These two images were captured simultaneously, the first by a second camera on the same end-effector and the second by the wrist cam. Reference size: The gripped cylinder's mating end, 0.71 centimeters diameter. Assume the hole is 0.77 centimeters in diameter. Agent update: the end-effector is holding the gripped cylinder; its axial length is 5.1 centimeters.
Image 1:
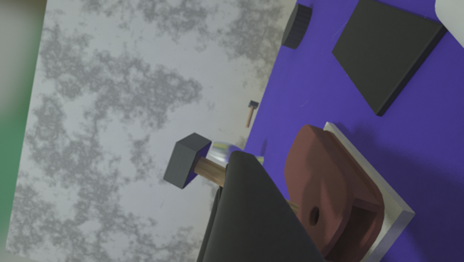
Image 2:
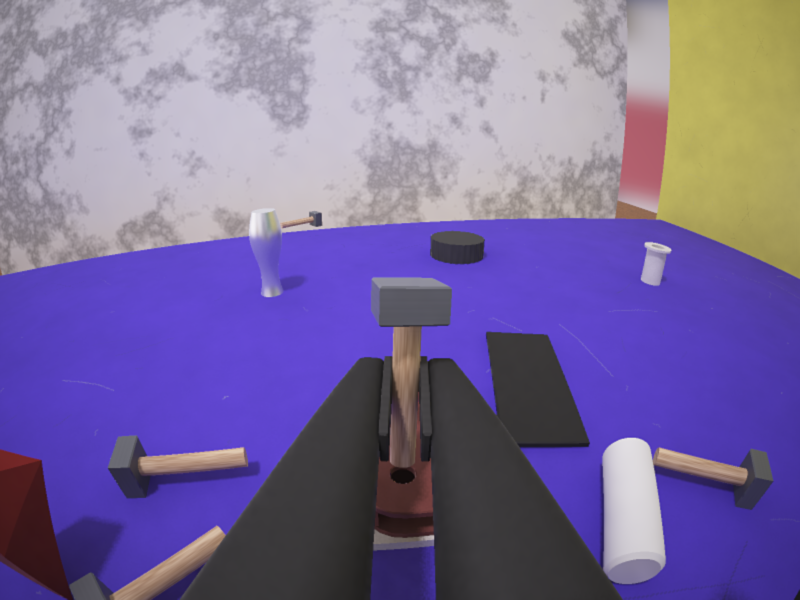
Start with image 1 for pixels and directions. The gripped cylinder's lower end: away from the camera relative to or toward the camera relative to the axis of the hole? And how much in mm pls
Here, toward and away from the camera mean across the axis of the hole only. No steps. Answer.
toward, 1.3 mm

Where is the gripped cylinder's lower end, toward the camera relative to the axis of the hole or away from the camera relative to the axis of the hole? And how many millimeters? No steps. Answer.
toward, 1.3 mm
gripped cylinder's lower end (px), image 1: x=294, y=213
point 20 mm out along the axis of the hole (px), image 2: x=403, y=425
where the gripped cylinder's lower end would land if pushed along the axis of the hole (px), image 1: x=314, y=219
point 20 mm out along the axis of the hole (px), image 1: x=264, y=200
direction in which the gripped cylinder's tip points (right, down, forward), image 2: [-0.03, 0.98, 0.18]
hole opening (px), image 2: x=402, y=473

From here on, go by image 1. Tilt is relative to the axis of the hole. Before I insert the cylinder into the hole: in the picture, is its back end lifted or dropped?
Lifted

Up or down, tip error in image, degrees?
Down 10°
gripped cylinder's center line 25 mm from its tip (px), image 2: x=405, y=380

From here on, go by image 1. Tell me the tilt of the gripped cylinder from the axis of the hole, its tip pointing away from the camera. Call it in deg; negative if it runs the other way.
-10

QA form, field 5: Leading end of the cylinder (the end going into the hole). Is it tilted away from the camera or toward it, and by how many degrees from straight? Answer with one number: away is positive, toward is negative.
-10°
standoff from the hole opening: 7.9 mm
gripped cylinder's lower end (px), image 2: x=402, y=460
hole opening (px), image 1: x=313, y=215
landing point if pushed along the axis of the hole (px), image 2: x=402, y=478

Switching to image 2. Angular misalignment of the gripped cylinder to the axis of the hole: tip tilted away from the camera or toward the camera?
toward
